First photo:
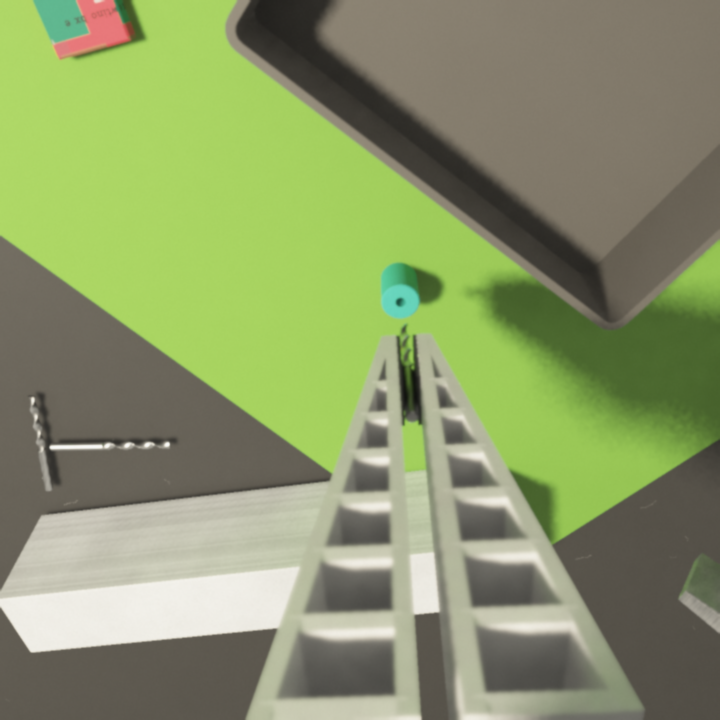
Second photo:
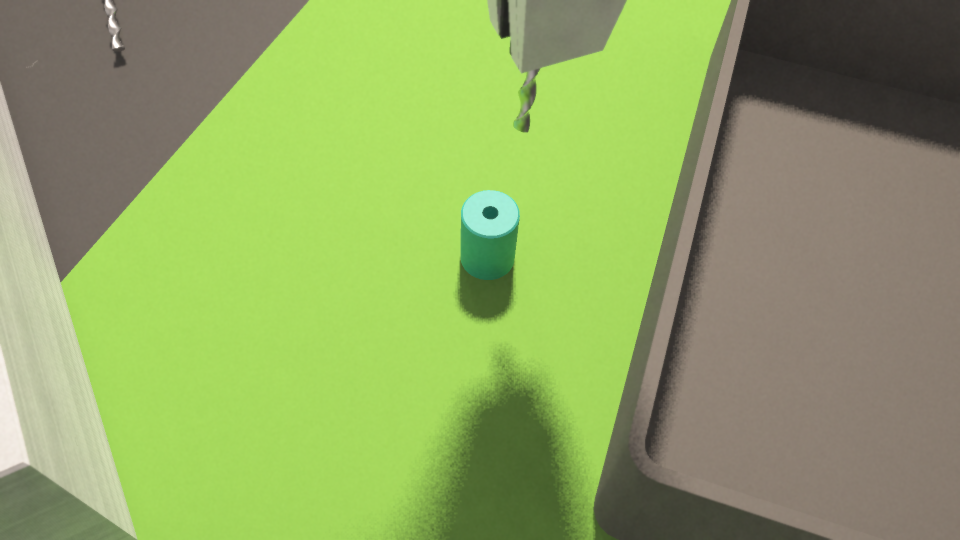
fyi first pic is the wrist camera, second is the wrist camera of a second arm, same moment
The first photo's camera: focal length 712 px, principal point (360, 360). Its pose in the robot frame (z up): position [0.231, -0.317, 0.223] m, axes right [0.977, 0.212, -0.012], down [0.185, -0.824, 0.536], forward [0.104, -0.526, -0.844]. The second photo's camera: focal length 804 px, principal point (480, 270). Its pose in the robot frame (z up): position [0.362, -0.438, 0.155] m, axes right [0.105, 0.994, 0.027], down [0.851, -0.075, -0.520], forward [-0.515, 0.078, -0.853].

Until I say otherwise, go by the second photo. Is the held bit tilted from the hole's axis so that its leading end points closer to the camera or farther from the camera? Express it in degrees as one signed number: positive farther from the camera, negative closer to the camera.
-2
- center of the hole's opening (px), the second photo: (490, 212)
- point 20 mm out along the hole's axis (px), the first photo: (402, 333)
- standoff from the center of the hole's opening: 25.0 mm
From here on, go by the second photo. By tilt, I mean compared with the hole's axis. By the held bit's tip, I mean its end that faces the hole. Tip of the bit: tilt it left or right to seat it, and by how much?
Right by 3°
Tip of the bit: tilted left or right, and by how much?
Left by 3°
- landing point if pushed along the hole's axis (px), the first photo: (400, 288)
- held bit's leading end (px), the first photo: (404, 327)
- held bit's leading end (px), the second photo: (520, 128)
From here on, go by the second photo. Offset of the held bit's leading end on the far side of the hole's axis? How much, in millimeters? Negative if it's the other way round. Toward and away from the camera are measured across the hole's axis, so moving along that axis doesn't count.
2.0
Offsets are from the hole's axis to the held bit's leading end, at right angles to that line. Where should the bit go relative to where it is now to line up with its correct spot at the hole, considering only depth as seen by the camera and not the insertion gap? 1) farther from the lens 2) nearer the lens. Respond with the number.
2
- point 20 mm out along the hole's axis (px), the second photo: (494, 151)
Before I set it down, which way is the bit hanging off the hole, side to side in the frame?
Right
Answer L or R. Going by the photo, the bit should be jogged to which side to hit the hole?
L
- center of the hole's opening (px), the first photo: (400, 302)
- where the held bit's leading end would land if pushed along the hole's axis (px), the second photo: (512, 206)
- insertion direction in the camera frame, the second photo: [-0.03, 0.52, 0.85]
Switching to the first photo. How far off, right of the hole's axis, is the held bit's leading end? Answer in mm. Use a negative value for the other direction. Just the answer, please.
0.5
